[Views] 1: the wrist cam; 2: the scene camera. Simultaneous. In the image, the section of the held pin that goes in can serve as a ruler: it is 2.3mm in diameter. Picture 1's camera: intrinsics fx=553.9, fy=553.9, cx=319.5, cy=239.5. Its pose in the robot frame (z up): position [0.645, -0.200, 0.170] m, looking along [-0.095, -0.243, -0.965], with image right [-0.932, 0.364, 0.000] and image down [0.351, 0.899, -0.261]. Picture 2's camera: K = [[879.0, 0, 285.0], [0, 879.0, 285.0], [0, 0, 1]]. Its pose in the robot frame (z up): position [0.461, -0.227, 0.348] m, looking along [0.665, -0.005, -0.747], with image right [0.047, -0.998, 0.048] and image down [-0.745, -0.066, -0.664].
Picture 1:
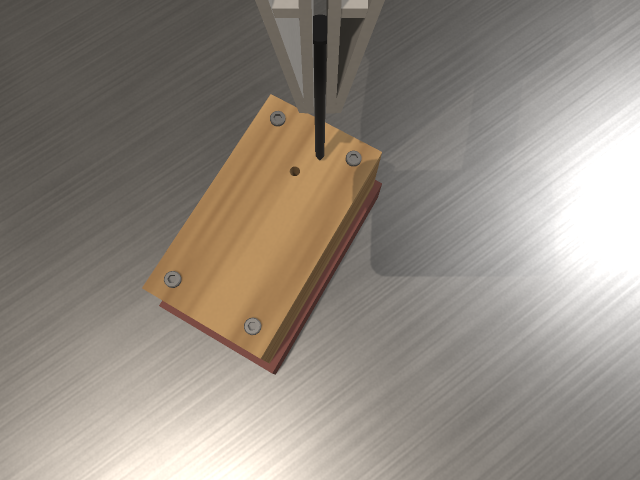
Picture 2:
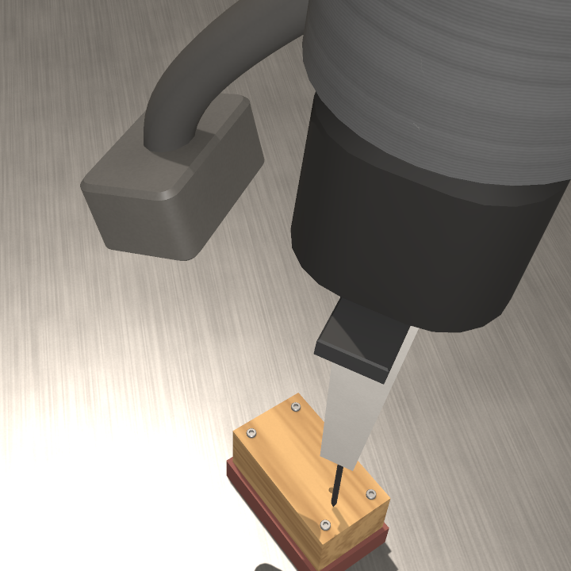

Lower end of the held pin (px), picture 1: (319, 160)
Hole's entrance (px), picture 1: (294, 171)
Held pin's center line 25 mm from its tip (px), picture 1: (319, 113)
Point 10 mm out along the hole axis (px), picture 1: (292, 155)
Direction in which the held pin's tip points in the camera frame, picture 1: [0.00, 0.26, 0.97]
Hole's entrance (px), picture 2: (332, 490)
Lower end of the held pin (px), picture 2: (333, 506)
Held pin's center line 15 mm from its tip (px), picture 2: (336, 487)
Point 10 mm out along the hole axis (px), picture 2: (334, 477)
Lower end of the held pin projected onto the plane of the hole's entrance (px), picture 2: (333, 506)
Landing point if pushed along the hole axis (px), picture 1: (319, 160)
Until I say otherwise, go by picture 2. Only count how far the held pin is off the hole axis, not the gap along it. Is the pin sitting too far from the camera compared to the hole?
No
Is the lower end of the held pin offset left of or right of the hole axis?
Right
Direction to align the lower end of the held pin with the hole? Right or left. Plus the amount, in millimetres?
1.6 mm left
